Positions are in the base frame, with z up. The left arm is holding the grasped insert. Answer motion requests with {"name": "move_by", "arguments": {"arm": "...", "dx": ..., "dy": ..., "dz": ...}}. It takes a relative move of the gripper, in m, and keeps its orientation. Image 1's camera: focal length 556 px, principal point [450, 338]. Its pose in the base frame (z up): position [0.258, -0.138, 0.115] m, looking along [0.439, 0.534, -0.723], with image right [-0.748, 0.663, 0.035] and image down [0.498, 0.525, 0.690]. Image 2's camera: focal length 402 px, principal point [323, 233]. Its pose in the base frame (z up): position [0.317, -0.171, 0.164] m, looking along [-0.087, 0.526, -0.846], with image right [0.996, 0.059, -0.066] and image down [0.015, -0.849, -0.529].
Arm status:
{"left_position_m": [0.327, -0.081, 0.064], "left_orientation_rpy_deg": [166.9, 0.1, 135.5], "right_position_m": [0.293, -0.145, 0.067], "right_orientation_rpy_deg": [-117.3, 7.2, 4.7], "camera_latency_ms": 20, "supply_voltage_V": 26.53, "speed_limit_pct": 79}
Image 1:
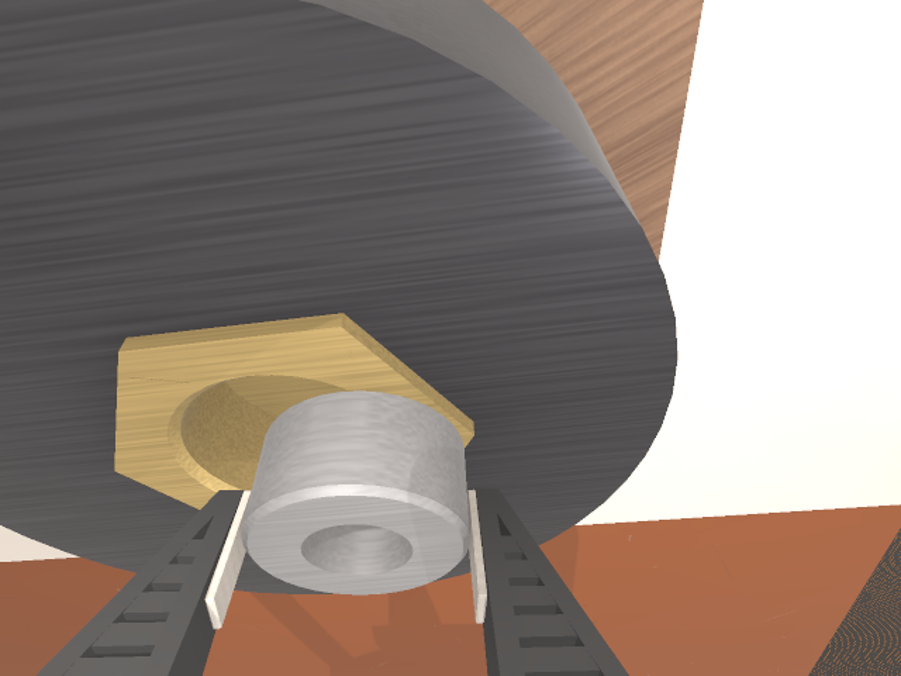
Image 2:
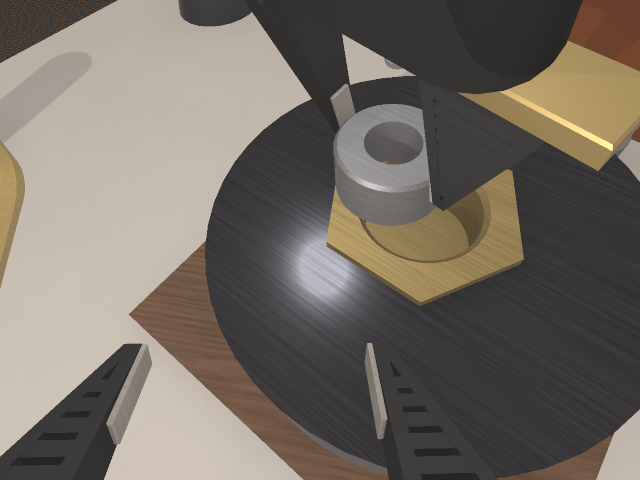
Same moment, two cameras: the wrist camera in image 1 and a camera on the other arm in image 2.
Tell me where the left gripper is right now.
[0.327, -0.081, 0.064]
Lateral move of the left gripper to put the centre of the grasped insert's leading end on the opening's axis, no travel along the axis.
{"name": "move_by", "arguments": {"arm": "left", "dx": 0.011, "dy": -0.009, "dz": 0.000}}
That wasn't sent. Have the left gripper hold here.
{"name": "move_by", "arguments": {"arm": "left", "dx": 0.000, "dy": 0.000, "dz": 0.000}}
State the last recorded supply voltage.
26.53 V
